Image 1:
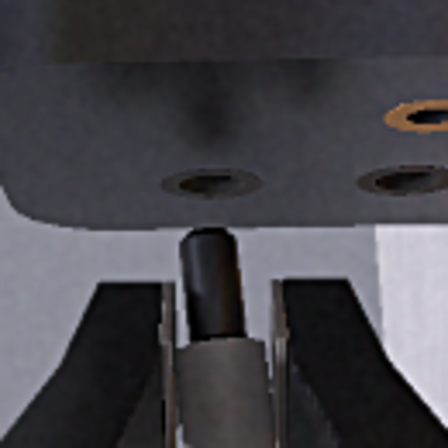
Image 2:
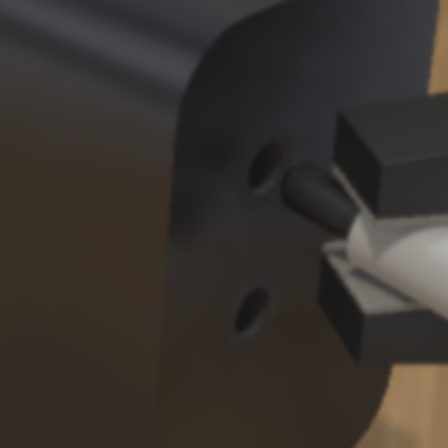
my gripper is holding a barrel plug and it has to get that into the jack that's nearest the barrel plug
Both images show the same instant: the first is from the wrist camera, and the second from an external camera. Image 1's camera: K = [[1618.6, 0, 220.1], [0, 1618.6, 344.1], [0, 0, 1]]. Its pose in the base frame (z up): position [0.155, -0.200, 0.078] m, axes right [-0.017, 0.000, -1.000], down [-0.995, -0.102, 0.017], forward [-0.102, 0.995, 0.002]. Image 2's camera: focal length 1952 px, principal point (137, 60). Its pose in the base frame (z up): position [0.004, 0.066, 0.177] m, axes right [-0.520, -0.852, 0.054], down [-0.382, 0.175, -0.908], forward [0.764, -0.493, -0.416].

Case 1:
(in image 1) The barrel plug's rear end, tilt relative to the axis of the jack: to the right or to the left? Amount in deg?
Right, 5 degrees
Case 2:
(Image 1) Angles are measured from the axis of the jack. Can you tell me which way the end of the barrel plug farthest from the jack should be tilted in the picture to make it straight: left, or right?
Left
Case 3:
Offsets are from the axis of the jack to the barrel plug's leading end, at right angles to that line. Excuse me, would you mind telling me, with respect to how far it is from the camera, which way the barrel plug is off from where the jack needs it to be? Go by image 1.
Too far from the camera
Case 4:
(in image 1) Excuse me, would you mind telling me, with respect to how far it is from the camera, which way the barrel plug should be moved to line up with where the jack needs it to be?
Nearer the camera
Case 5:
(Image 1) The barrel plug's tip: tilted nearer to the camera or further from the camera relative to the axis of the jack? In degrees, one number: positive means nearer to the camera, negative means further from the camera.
1
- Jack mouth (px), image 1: (211, 184)
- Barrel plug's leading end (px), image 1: (206, 232)
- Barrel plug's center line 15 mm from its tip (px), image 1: (223, 390)
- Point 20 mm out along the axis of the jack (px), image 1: (215, 395)
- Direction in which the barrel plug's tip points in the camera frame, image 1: [-0.11, -0.98, 0.18]
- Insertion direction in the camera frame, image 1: [-0.02, -0.98, 0.19]
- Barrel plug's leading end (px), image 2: (291, 180)
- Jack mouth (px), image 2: (265, 168)
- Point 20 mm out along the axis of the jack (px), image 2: (418, 235)
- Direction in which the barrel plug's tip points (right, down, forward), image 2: [-0.73, -0.40, 0.56]
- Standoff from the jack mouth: 4.4 mm
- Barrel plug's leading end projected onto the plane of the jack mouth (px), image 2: (259, 166)
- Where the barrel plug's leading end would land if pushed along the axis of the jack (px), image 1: (206, 187)
